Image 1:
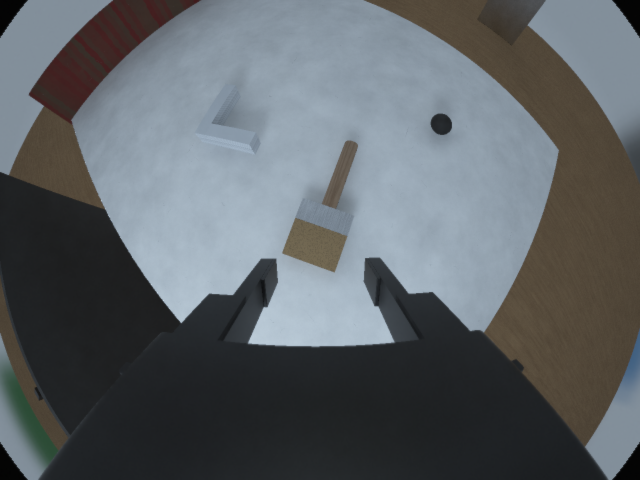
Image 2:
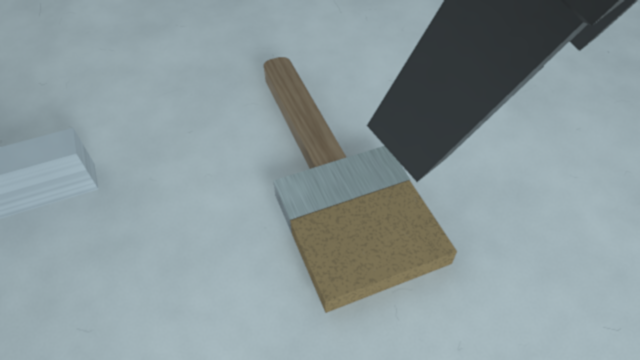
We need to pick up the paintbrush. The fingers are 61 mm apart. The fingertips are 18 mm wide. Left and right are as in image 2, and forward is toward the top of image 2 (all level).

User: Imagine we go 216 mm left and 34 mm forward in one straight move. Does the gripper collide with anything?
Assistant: No
